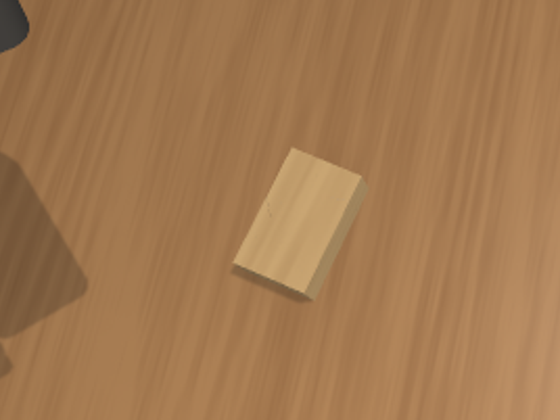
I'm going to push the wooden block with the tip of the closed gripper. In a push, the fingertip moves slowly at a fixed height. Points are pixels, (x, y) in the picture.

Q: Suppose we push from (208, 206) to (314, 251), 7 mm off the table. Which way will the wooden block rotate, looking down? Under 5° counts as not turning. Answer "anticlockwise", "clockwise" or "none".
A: anticlockwise
